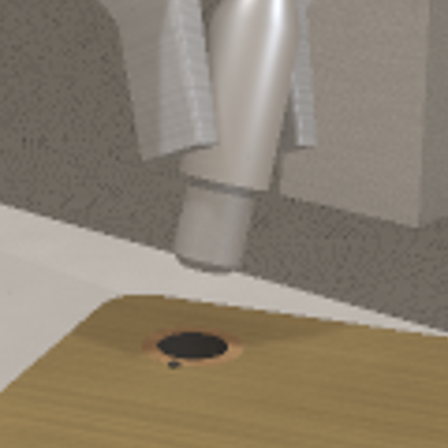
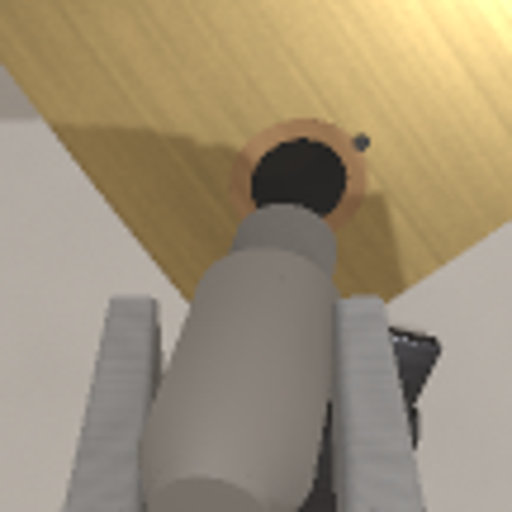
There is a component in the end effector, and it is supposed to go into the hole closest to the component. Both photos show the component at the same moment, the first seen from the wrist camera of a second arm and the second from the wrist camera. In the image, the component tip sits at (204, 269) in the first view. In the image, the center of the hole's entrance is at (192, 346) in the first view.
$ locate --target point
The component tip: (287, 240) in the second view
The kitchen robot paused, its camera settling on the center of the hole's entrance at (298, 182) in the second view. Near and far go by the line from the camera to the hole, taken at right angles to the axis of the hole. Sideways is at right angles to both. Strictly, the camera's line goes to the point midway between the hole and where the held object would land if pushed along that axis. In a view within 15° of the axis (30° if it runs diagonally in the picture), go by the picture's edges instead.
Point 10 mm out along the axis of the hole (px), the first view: (193, 285)
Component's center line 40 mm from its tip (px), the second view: (221, 476)
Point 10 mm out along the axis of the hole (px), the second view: (316, 219)
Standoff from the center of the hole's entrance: 11.3 mm
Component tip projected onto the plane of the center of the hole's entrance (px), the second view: (269, 197)
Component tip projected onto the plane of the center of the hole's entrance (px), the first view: (203, 338)

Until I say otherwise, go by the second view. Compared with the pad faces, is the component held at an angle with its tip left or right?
Right

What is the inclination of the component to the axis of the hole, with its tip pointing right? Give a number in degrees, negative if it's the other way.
18

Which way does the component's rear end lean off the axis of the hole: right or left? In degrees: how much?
Left, 18°

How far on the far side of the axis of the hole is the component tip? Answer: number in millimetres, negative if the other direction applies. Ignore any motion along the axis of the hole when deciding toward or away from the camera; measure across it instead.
0.3

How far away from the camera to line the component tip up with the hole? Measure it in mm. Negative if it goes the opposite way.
-0.3

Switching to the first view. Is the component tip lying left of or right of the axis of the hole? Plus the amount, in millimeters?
Right, 1.6 mm

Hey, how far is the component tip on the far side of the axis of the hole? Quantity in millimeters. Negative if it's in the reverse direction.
3.3

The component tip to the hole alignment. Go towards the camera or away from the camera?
Towards
